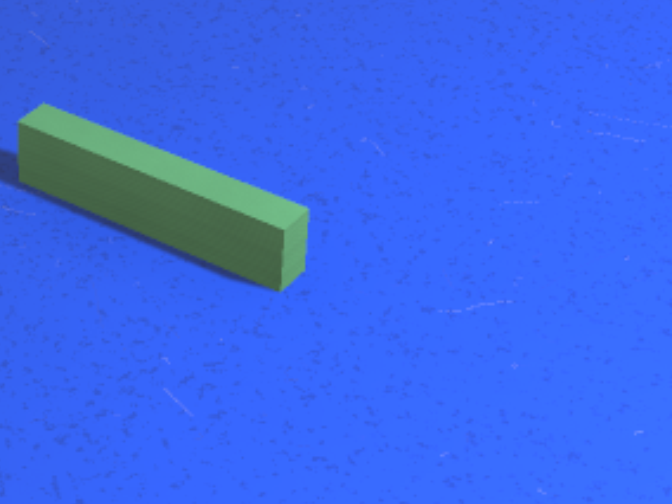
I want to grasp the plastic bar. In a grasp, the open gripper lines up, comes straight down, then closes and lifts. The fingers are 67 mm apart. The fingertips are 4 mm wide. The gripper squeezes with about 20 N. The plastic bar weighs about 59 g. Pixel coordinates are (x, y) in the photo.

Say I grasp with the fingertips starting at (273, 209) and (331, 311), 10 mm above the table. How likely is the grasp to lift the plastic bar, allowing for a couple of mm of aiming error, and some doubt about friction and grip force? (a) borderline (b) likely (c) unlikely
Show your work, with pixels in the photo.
Way in: clear.
The fingers overlap it by 19 mm from their tips.
They meet a corner or a slope.
That's too steep for friction to hold.
Answer: c
